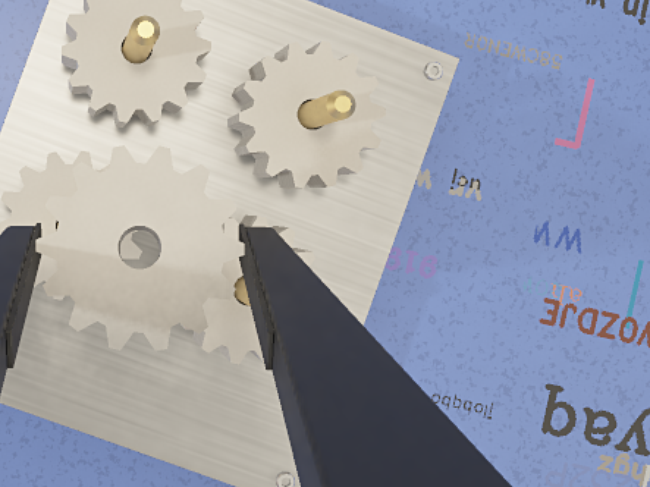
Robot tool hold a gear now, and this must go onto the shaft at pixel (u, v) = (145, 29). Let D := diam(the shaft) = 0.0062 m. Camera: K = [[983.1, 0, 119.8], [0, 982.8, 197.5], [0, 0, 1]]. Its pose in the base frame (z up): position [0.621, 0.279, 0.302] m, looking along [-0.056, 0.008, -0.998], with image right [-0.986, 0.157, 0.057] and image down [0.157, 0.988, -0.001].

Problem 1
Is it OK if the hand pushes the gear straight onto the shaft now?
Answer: No. Swing the gear's tail end 4° to the right and 4° toward the bottom of the picture, pivoting on its bottom. Shift the gear 2.9 mm to the right and 43.8 mm toward the top of the picture. Then slide it straight on.

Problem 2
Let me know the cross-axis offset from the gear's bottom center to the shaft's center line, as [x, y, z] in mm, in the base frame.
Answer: [-9.7, -42.8, 0.0]

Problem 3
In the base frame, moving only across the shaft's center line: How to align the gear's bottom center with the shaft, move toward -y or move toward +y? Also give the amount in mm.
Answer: 42.8 mm -y

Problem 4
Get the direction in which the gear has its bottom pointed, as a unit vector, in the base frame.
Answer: [-0.06, 0.09, -0.99]

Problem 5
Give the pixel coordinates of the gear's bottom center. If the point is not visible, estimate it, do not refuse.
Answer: (139, 249)

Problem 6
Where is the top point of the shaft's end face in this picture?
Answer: (145, 21)

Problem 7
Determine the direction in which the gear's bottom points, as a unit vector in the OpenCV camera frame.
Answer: [0.02, 0.08, 1.00]

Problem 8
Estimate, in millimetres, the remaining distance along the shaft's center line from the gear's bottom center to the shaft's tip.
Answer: Unclear when looking along the axis: about 13 to 35 mm. A look from the side would settle it.

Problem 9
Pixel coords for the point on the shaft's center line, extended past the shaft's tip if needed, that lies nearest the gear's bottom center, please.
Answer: (155, 9)

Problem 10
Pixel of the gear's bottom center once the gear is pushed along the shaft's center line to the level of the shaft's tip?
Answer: (131, 244)
